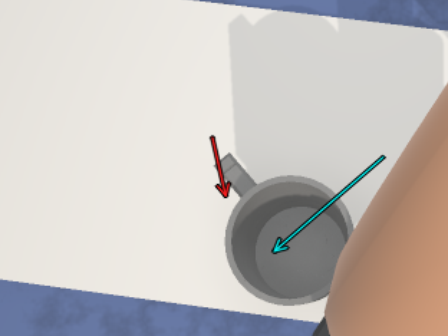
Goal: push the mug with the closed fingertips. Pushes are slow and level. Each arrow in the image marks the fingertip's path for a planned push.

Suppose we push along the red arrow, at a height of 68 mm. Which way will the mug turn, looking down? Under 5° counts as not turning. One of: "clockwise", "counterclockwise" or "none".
counterclockwise
